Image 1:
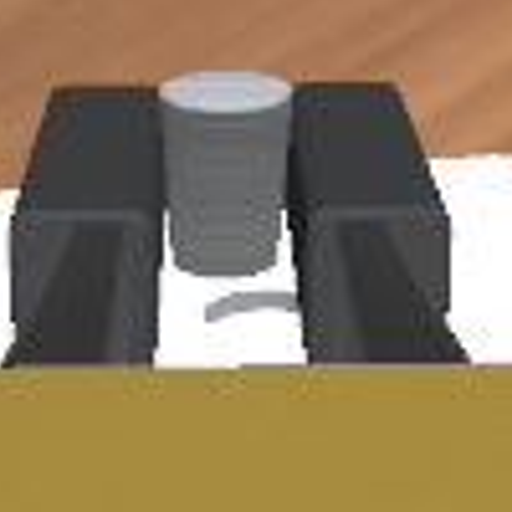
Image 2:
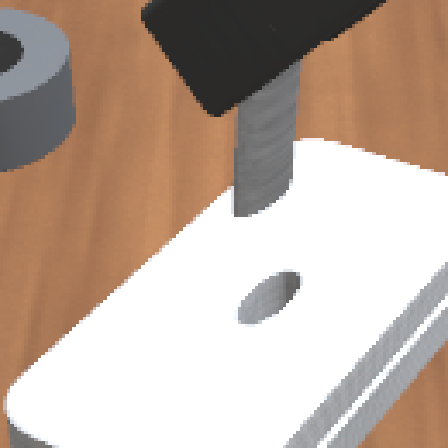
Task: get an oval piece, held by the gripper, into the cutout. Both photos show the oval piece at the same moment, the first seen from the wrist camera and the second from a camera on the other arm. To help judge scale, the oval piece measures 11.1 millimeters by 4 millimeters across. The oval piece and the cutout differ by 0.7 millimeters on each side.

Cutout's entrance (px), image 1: [257, 311]
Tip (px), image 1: [224, 261]
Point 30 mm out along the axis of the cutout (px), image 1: [243, 196]
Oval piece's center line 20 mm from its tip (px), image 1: [225, 182]
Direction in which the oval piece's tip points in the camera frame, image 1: [0.00, 0.43, 0.90]
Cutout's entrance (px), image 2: [268, 297]
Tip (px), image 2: [262, 197]
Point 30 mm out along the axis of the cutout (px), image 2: [267, 83]
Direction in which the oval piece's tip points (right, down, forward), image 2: [-0.01, 0.79, 0.62]
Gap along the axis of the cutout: 16.7 mm
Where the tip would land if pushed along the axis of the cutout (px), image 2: [263, 311]
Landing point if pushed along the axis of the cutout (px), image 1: [234, 320]
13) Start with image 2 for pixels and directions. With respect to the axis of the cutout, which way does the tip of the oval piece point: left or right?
Left
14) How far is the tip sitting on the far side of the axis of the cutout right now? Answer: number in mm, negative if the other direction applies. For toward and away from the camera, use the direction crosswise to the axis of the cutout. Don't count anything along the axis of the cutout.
-2.7
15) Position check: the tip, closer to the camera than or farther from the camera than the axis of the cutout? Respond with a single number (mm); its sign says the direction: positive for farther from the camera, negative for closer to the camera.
-2.7
